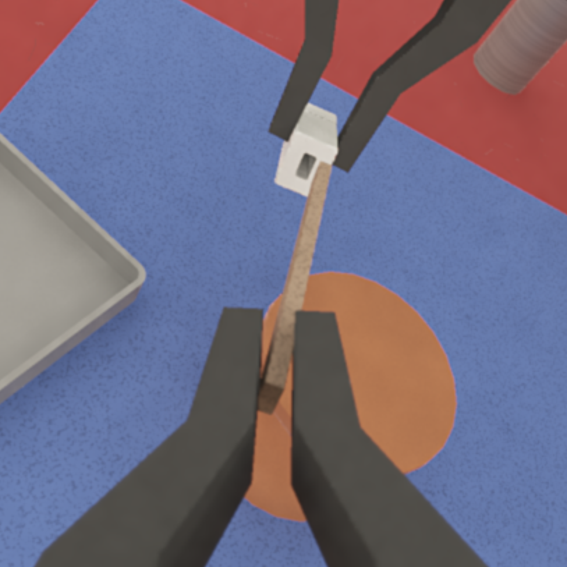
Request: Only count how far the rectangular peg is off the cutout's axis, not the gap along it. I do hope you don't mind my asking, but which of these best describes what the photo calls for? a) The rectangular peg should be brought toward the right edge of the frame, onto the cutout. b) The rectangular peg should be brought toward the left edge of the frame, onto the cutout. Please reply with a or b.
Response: b

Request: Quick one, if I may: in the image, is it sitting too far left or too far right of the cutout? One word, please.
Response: right

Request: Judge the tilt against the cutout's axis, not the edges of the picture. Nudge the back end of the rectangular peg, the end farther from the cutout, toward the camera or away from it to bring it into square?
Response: Toward the camera

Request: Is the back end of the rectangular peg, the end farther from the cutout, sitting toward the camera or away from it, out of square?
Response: Away from it

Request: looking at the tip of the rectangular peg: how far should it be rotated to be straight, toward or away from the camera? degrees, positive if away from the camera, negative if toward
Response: +9°

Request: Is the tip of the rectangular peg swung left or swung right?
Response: It's swung right.

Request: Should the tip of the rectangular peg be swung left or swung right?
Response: It should be swung left.

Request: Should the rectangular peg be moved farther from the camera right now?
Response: Yes

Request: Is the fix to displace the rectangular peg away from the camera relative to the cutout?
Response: Yes

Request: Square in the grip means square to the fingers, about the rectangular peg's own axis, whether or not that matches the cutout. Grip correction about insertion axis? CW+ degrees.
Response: -16°

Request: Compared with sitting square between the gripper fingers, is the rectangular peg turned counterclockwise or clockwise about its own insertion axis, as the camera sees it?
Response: Clockwise
